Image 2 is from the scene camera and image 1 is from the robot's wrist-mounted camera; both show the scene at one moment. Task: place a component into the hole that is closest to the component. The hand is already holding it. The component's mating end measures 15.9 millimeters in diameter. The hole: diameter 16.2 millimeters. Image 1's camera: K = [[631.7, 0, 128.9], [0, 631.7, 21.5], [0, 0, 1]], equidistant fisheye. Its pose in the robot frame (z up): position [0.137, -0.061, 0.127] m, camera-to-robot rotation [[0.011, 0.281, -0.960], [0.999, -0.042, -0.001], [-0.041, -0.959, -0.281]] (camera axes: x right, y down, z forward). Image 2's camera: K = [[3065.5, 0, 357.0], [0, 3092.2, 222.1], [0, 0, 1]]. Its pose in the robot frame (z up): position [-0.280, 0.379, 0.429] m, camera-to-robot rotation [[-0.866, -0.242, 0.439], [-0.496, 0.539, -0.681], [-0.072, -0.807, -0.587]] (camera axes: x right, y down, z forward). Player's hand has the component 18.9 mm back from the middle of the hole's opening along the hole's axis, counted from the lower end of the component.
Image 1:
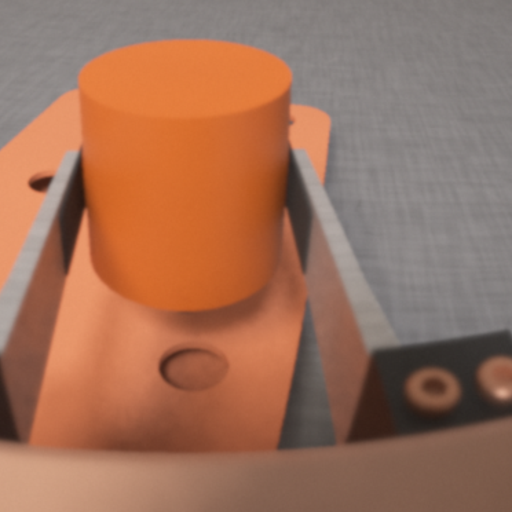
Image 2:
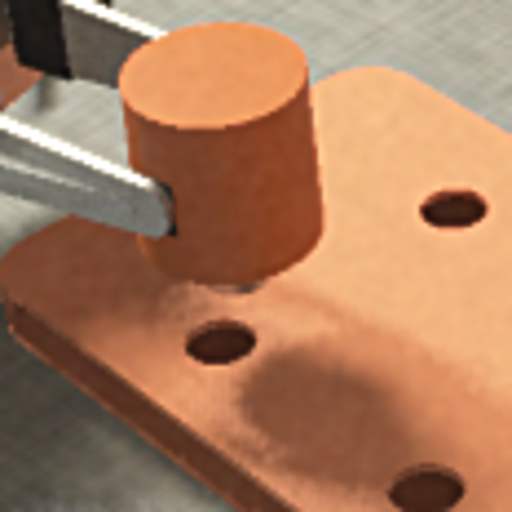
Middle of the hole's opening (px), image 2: (220, 341)
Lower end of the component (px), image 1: (185, 291)
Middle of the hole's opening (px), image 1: (193, 365)
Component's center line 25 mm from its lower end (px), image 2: (226, 179)
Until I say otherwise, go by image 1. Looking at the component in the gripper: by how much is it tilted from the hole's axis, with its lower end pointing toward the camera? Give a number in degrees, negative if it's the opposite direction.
0
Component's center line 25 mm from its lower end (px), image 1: (185, 196)
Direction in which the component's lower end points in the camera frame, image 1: [0.04, 0.96, 0.28]
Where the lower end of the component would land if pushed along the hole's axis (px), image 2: (245, 344)
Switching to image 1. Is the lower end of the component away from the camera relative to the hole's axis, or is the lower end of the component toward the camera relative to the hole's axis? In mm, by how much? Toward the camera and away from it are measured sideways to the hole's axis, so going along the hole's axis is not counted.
5.2 mm away
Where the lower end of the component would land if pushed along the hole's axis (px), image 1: (184, 349)
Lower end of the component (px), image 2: (237, 274)
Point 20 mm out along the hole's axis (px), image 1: (195, 303)
